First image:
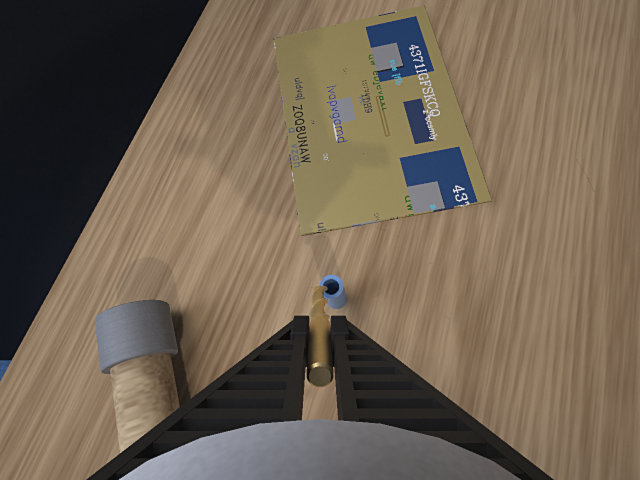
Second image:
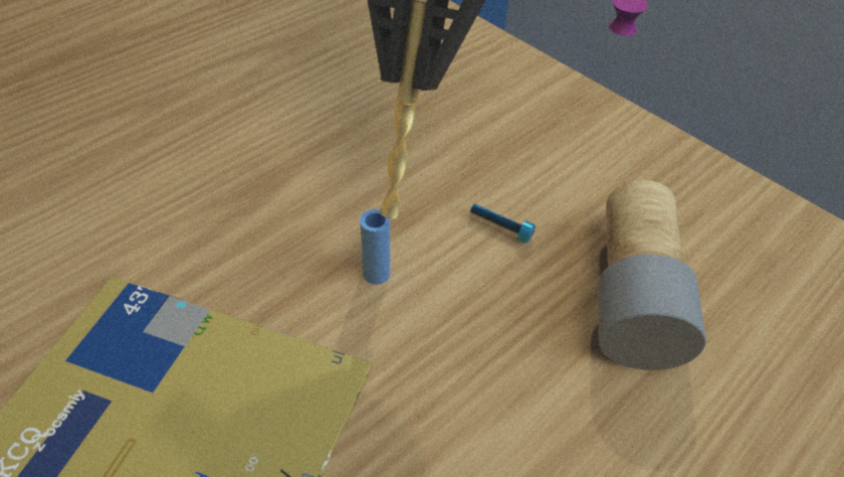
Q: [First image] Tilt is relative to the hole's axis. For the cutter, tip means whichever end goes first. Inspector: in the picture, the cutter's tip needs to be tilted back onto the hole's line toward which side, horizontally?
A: Right

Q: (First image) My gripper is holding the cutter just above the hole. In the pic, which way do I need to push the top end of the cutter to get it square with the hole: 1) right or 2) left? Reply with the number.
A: 2

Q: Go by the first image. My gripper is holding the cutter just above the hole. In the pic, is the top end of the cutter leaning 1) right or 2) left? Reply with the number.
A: 1

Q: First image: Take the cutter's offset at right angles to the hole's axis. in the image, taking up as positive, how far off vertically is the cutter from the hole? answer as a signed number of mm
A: -1.8 mm

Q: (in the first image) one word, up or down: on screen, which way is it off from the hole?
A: down

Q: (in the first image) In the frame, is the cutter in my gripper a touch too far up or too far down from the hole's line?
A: down

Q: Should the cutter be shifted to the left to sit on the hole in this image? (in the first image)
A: No

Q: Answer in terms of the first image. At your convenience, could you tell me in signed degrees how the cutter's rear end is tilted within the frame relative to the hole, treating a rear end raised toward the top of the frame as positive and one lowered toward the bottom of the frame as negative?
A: -29°

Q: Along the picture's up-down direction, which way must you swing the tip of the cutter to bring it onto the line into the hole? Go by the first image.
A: Downward
